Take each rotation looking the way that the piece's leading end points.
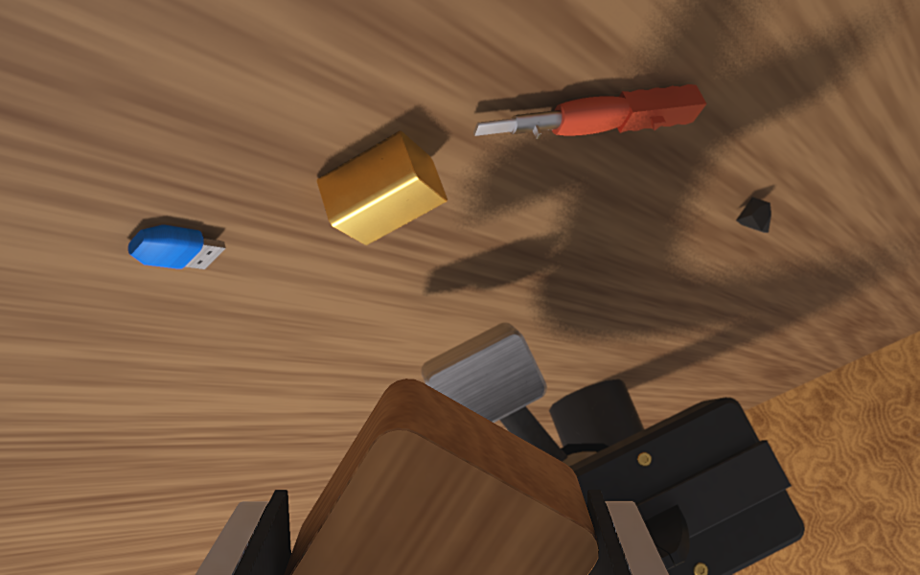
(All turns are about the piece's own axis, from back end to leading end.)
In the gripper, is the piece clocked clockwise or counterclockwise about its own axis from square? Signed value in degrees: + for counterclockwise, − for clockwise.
-31
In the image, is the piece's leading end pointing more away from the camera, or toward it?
away
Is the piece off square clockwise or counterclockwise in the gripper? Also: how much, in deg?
clockwise, 31 degrees
